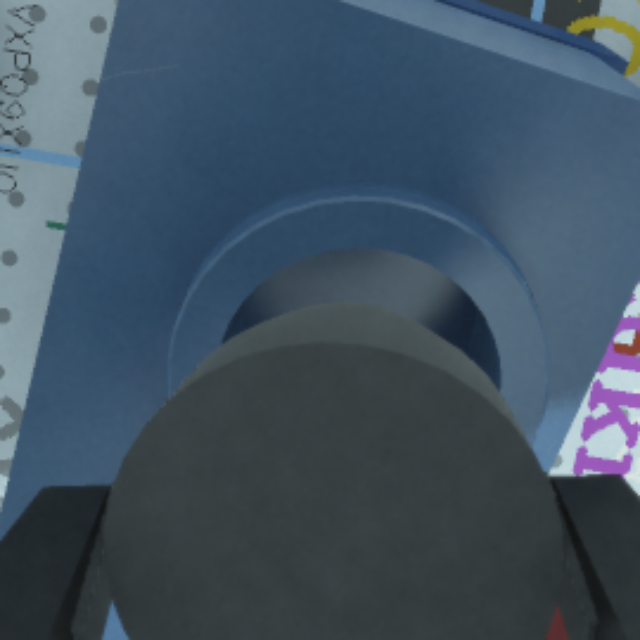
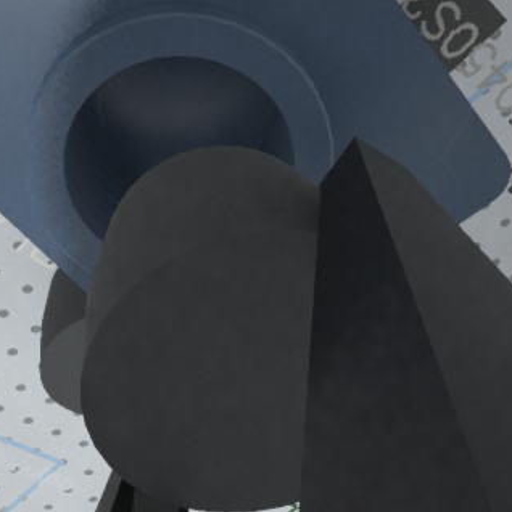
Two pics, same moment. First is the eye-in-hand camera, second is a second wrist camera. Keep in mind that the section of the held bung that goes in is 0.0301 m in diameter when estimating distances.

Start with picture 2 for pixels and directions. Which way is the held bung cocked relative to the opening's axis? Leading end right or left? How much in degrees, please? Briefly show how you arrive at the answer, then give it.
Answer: Leading end at (216, 247)
20 mm back along its center line: (249, 352)
If it were straight, that would be at (227, 350)
The difference has a component of 21.7 px right
At about 10.64 px/mm, that's 21.7 / 10.64 = 2.0 mm
Its back end leans asin(2.0 / 20) = 6° that way, so its leading end points left
Final answer: 6 deg left
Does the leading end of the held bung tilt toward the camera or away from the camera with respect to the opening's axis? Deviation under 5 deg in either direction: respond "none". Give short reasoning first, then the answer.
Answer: If it were straight, the held bung would be seen about 29° from end-on
It's seen about 31° from end-on
Its back end leans 31 - 29 = 2° away from the camera, so its leading end points toward the camera
Final answer: none
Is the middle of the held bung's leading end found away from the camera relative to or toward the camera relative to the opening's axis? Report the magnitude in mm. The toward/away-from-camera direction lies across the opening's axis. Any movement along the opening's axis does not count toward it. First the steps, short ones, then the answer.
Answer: Picture 2: leading end at (216, 247), opening at (179, 168)
Picture 1: leading end at (343, 438), opening at (357, 386)
Let g be the gap along the axis, d the offset away from picture 2's camera, and s the offset to the right in picture 2
s ≈ 3.8 mm
In picture 2 it looks 9.0 mm out along the axis: 0.41 g + 0.91 d - 0.04 s = 9.0
In picture 1 it looks 4.6 mm out along the axis: 0.4 g - 0.51 d - 0.76 s = 4.6
Solving: g = 20.0 mm, d = 1.0 mm
Final answer: 1.0 mm away
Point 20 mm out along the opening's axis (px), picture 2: (182, 241)
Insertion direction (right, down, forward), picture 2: [-0.05, -0.50, 0.86]
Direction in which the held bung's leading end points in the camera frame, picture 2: [-0.15, -0.51, 0.85]
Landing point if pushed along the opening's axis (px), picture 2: (208, 173)
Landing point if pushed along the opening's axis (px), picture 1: (344, 354)
